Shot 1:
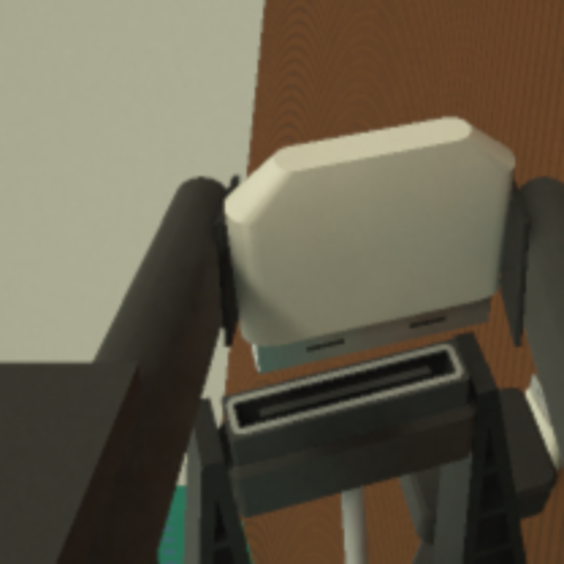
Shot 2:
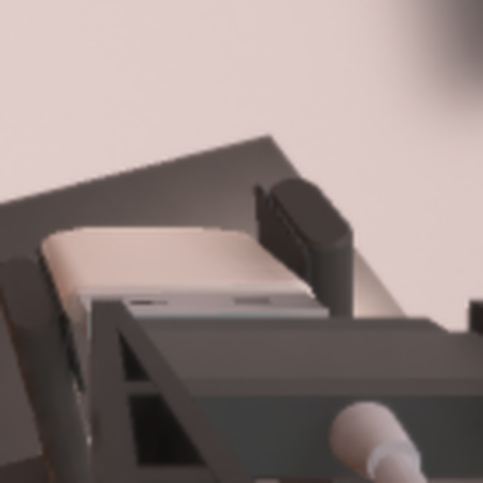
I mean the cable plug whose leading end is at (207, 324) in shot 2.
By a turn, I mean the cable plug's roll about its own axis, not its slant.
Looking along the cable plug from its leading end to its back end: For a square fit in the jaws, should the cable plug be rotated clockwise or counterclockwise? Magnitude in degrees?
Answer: counterclockwise, 17°
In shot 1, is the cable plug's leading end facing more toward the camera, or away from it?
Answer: away
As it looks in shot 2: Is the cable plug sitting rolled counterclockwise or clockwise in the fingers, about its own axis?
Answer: clockwise
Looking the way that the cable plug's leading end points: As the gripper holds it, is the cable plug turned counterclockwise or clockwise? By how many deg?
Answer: counterclockwise, 17°
